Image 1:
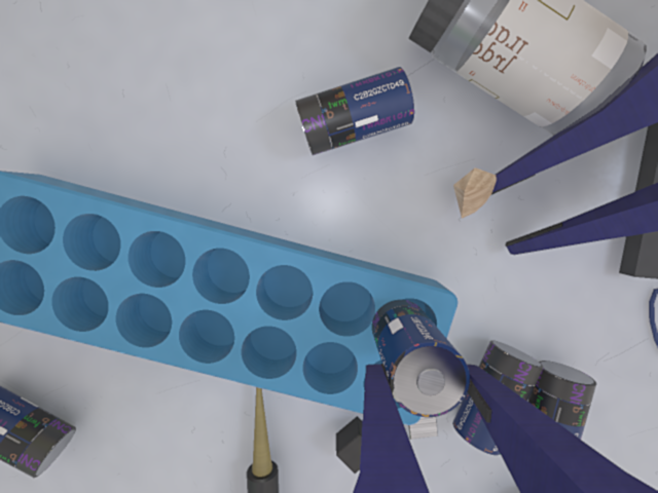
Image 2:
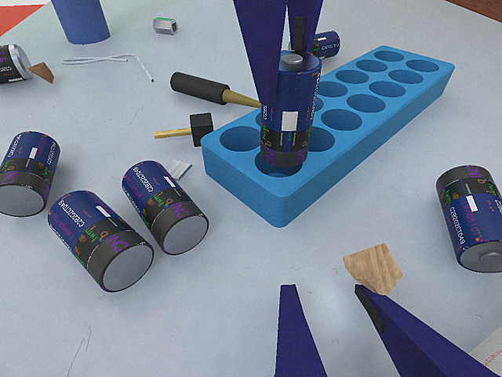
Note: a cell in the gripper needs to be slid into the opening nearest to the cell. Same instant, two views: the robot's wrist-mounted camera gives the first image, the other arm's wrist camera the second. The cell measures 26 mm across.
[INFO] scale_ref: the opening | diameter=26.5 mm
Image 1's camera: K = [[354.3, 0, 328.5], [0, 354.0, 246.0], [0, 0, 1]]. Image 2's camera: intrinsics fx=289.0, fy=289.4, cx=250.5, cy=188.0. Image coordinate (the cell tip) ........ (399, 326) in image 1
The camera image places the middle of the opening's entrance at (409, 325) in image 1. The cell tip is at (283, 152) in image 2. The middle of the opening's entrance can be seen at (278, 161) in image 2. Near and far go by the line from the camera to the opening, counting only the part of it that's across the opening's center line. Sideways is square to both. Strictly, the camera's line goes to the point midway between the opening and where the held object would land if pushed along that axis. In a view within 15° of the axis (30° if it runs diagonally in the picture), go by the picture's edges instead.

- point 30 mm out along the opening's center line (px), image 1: (426, 352)
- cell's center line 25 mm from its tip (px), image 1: (412, 348)
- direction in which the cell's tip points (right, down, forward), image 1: [0.00, -0.13, 0.99]
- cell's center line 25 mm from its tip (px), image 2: (287, 112)
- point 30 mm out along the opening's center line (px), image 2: (282, 112)
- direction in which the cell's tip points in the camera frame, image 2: [0.01, 0.71, 0.71]
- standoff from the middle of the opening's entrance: 2.6 mm
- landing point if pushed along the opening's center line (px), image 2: (283, 156)
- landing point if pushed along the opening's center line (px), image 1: (398, 324)
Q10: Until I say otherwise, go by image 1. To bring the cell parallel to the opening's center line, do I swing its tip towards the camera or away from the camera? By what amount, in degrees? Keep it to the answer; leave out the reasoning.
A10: 0°
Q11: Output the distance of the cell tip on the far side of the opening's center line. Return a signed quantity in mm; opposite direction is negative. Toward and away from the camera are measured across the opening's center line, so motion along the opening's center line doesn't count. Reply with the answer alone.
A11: -3.0
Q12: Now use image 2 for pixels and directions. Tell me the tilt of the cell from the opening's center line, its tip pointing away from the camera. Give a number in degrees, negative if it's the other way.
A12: 0
